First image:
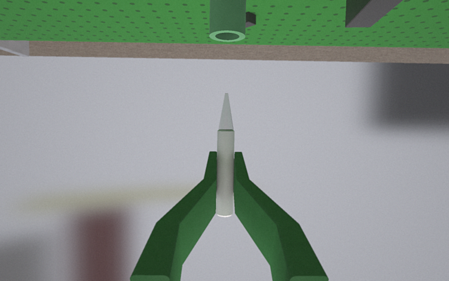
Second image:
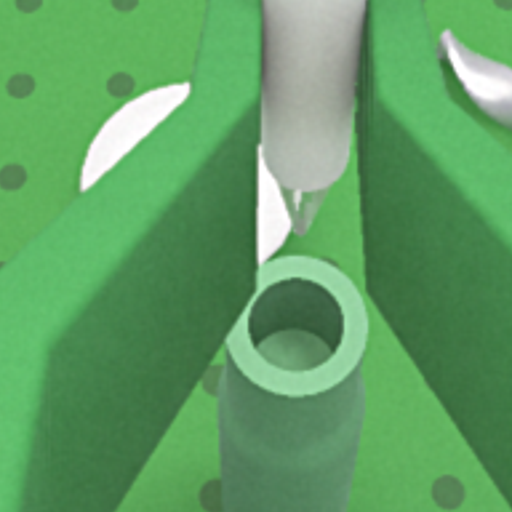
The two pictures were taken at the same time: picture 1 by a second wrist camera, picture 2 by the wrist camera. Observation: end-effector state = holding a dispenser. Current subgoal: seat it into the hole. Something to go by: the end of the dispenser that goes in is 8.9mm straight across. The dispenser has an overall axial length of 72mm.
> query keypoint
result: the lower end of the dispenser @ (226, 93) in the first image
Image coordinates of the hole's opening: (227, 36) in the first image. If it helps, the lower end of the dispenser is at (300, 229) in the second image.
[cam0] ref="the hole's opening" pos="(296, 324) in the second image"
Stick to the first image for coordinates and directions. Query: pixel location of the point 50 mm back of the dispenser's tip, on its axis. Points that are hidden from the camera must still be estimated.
(225, 178)

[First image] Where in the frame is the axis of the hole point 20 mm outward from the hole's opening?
(226, 72)

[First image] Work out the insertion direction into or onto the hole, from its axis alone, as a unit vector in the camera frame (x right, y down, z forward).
[0.02, -1.00, -0.07]

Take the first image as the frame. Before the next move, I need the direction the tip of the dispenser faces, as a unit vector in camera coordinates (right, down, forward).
[0.02, -1.00, -0.07]

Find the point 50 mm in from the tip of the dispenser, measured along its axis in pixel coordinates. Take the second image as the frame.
(312, 24)

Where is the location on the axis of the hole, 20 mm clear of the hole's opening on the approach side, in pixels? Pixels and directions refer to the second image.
(299, 269)

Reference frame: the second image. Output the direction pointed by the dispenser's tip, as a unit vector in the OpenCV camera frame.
[-0.03, 0.59, 0.80]

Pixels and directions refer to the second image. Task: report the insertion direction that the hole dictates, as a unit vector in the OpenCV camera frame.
[-0.03, 0.59, 0.80]

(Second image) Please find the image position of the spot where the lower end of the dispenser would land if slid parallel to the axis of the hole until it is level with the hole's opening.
(294, 321)

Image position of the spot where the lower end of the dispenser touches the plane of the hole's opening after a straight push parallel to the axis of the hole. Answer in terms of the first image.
(227, 36)
